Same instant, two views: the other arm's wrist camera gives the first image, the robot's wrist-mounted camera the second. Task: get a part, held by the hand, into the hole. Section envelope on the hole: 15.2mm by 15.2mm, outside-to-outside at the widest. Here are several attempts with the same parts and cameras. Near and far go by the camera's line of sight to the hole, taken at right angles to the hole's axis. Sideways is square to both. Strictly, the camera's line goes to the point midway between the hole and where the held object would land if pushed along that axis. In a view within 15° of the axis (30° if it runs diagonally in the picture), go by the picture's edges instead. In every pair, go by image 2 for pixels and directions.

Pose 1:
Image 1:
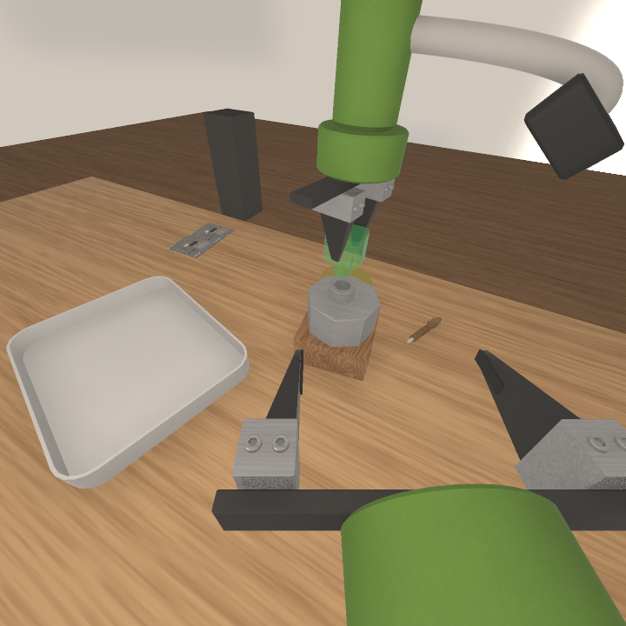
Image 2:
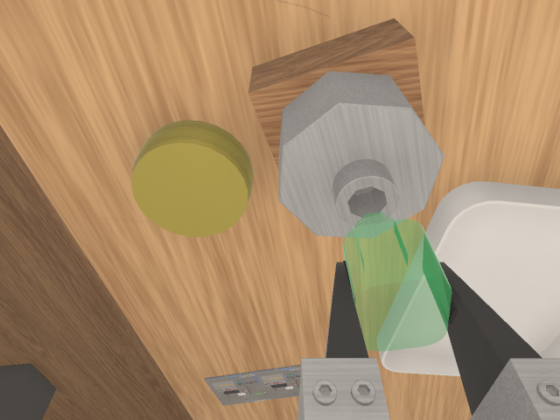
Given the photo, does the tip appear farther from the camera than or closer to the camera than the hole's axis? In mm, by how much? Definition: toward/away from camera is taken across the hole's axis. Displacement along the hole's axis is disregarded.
2.0 mm farther
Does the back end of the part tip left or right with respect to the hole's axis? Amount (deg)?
1° right
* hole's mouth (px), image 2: (367, 202)
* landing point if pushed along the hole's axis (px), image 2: (368, 206)
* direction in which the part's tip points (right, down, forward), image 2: [-0.01, -0.61, 0.79]
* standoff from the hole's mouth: 13.2 mm

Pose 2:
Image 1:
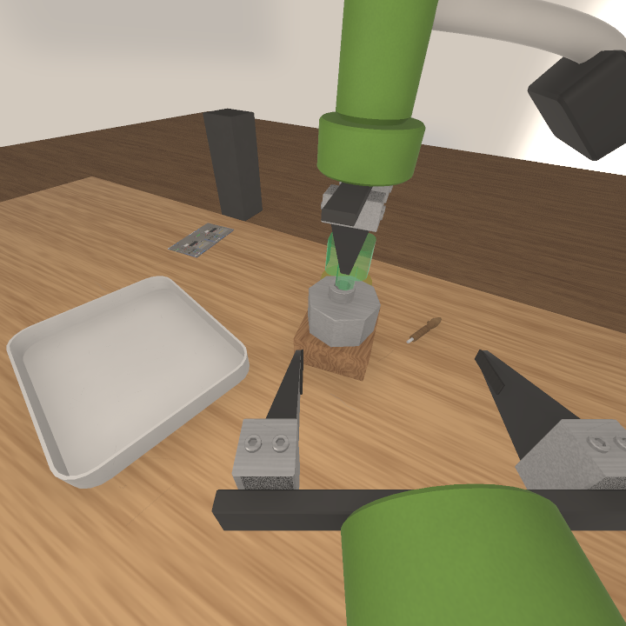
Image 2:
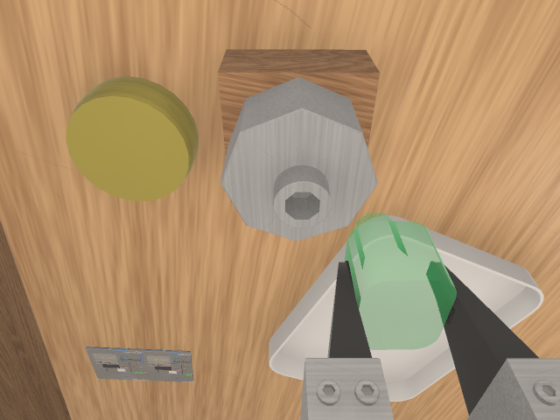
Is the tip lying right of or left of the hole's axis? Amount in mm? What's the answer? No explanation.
27.2 mm right
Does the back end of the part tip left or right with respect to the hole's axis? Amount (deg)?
1° right
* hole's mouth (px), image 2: (302, 206)
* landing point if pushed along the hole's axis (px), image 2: (364, 195)
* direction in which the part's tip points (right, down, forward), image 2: [-0.01, -0.61, 0.80]
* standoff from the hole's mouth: 21.3 mm

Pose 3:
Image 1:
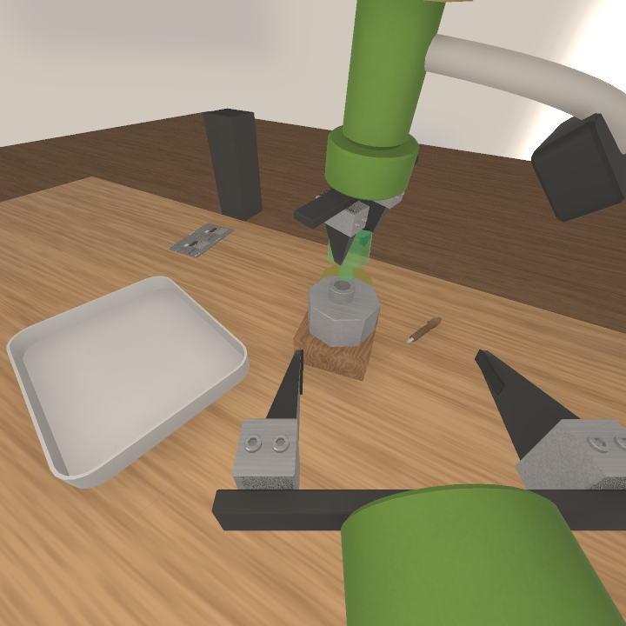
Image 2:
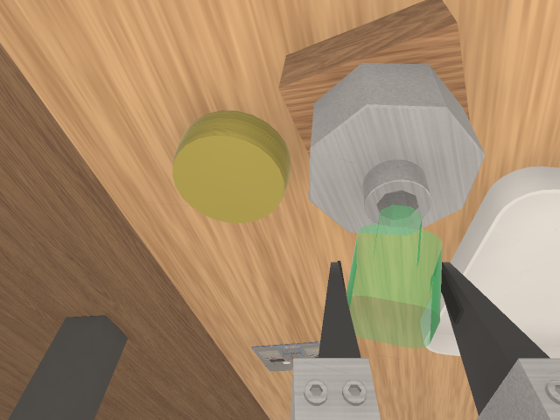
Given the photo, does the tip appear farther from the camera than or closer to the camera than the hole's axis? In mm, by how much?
2.7 mm closer
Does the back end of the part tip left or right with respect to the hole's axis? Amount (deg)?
12° left
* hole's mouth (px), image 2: (397, 205)
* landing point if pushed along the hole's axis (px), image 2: (397, 200)
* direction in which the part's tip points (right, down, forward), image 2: [0.27, -0.77, 0.58]
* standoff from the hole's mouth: 9.5 mm

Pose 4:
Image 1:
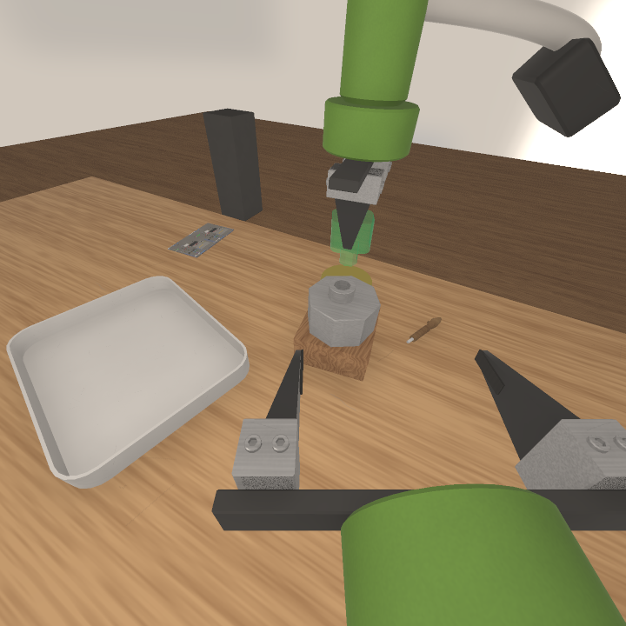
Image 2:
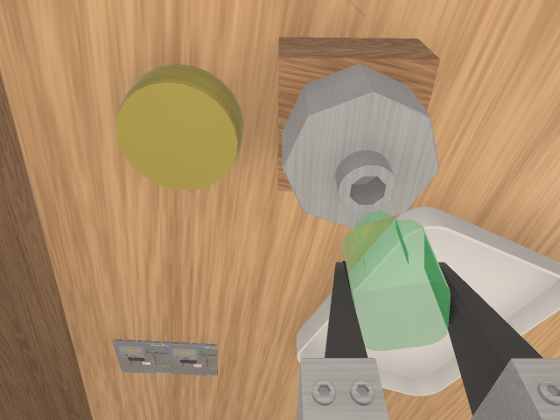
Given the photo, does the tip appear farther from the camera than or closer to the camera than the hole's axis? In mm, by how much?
2.2 mm closer
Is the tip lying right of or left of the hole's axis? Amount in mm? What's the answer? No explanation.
1.0 mm left
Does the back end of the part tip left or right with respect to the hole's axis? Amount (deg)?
1° left
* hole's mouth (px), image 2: (367, 190)
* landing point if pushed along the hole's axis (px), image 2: (364, 187)
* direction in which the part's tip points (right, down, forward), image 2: [0.00, -0.64, 0.77]
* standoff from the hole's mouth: 25.7 mm
